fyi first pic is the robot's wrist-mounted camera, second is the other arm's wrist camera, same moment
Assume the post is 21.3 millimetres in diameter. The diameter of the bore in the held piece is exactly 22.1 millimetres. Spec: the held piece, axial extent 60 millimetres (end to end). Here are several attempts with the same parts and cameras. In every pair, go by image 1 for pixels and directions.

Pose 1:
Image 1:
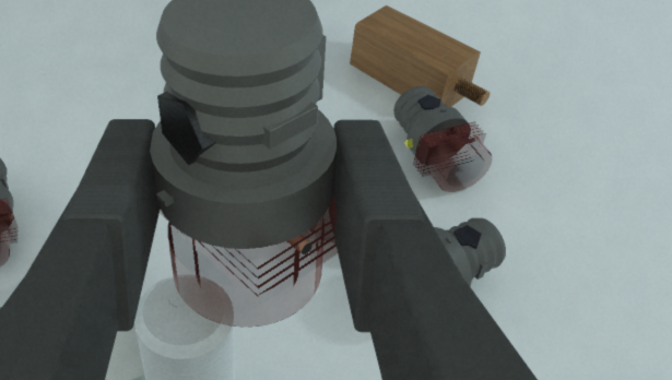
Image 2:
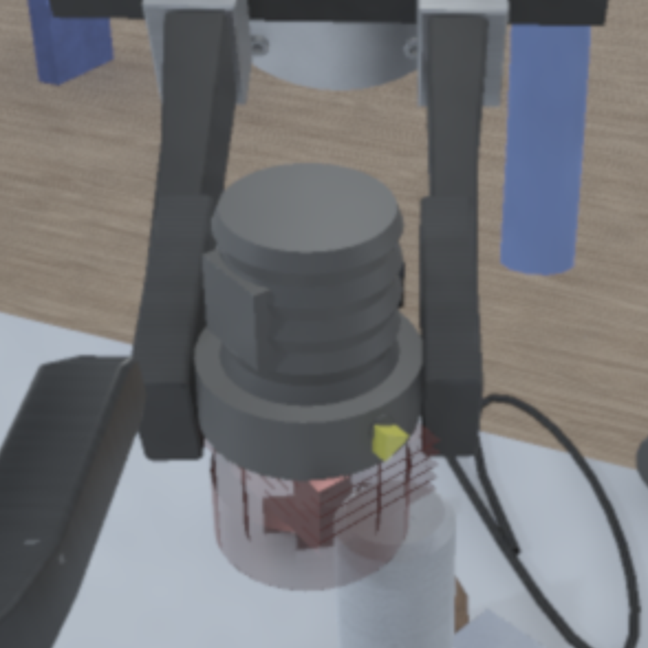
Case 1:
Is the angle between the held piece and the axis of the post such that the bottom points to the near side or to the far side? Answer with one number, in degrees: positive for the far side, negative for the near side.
-4.9
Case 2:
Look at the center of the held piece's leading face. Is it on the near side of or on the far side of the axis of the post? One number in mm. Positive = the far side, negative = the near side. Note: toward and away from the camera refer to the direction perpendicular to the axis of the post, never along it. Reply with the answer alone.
+6.5
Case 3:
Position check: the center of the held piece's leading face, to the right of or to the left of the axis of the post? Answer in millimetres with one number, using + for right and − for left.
+13.9

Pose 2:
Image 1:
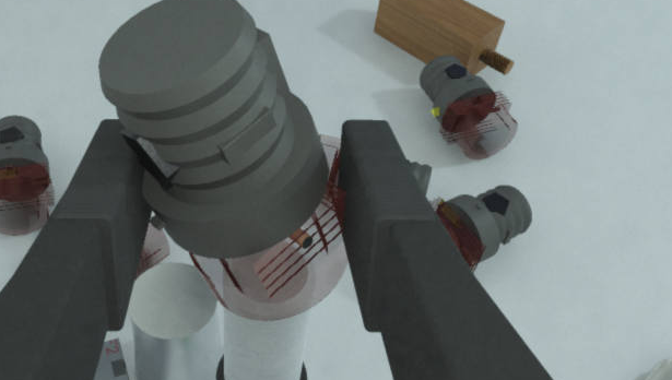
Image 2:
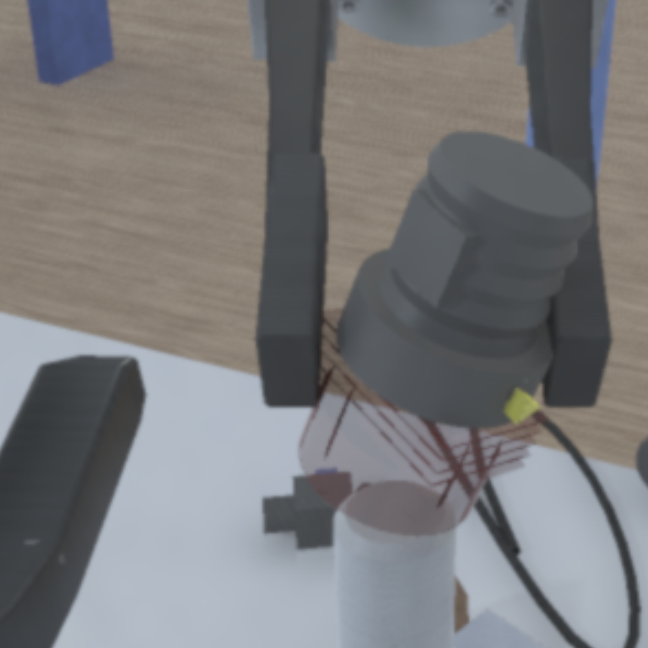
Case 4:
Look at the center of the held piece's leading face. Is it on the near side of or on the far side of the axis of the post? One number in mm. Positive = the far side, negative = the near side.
-1.5
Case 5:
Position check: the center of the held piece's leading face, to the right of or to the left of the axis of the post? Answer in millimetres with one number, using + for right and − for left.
+1.4

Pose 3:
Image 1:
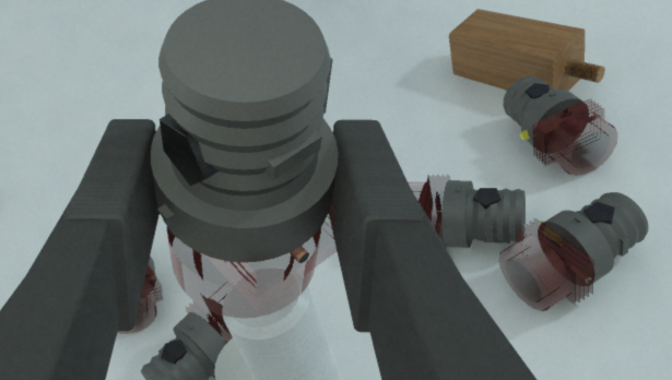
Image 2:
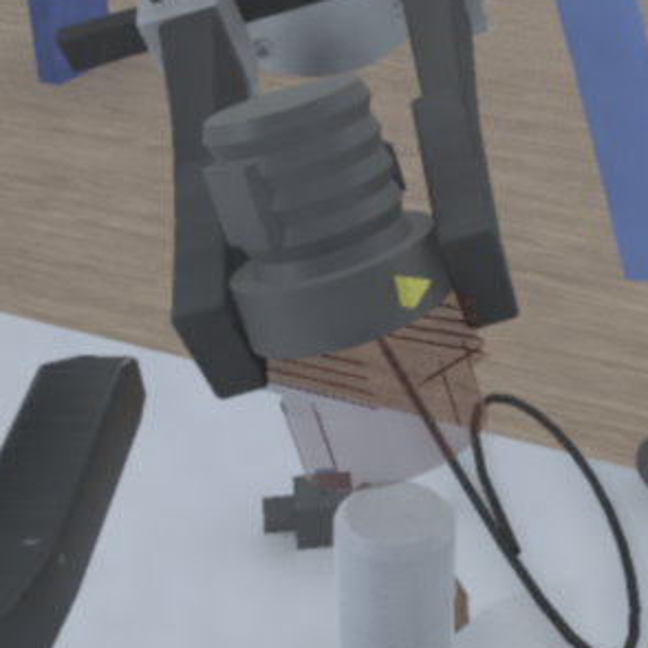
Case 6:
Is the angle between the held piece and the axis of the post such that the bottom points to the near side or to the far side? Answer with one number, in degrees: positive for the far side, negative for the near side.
+16.1
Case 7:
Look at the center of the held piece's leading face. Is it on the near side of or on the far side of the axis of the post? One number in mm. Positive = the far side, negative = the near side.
+0.2
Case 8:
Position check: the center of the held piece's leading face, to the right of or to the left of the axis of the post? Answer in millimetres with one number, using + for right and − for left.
-0.1
